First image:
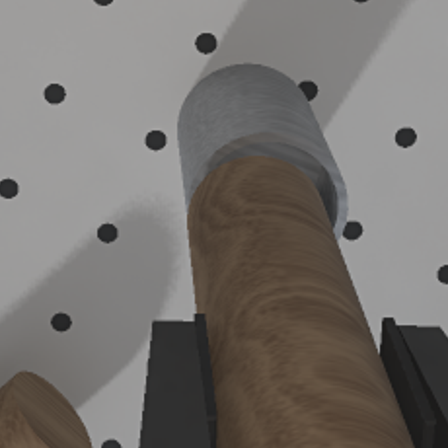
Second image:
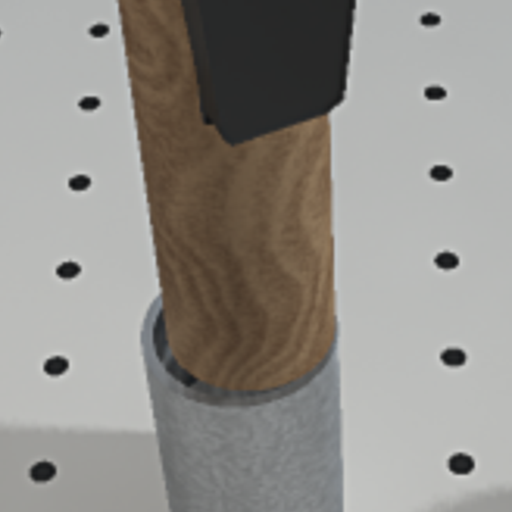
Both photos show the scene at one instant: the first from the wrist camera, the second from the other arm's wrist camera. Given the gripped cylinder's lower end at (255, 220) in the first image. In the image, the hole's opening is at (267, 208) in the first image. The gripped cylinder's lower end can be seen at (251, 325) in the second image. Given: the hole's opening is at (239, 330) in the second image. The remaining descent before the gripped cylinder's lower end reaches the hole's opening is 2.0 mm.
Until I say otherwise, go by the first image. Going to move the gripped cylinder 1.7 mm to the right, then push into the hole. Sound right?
Yes. It's already straight, so go ahead.
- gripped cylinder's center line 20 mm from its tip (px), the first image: (273, 295)
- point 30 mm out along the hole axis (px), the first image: (299, 324)
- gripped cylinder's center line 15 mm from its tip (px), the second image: (241, 215)
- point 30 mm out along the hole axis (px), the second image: (215, 96)
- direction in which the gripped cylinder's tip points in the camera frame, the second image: [0.05, 0.63, 0.78]
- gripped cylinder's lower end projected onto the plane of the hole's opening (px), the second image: (252, 339)
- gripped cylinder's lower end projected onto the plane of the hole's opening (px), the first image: (254, 213)
